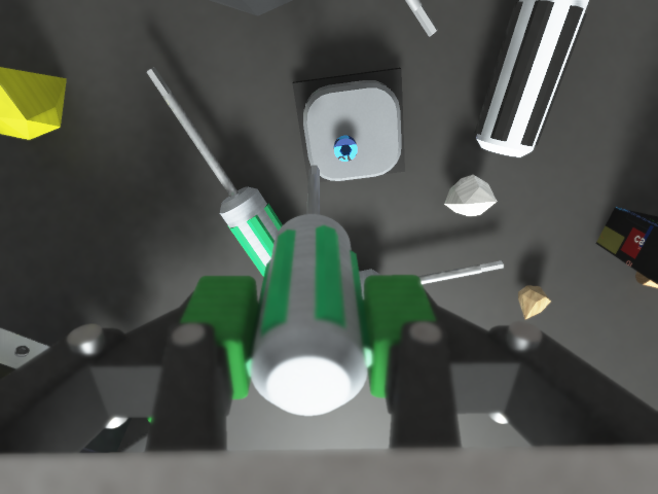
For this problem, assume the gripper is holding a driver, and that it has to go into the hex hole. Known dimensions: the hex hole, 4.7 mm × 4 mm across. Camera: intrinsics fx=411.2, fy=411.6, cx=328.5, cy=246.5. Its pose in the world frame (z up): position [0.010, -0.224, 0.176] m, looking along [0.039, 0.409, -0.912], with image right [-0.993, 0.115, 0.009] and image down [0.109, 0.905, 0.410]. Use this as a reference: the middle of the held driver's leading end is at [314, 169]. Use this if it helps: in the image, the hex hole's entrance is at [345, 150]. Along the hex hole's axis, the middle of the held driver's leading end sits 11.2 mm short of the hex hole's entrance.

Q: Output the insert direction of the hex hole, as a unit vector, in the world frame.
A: [0.00, -0.08, -1.00]

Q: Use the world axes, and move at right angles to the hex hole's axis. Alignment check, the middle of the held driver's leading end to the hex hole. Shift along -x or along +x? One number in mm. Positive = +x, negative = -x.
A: -12.5

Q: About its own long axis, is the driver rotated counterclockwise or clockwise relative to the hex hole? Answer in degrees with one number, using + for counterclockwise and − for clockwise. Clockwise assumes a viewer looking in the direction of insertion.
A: -7.6

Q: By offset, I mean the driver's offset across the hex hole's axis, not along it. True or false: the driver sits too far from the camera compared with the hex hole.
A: True

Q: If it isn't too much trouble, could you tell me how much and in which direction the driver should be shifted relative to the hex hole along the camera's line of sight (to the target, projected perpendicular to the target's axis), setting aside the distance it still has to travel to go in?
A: 3.1 mm toward the camera

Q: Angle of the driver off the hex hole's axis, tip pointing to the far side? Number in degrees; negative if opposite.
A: -1.2

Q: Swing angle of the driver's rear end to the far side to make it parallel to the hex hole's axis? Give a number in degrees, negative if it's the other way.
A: -1.2

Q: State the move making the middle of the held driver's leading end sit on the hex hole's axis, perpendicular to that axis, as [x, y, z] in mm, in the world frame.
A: [-12.5, -2.6, 0.2]
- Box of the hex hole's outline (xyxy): [340, 144, 351, 155]
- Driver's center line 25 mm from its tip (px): [313, 196]
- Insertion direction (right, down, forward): [-0.02, -0.48, 0.88]
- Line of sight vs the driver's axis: 19.2 degrees
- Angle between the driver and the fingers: 0.0 degrees
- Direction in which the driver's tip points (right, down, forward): [-0.02, -0.50, 0.87]
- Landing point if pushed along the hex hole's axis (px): [314, 160]
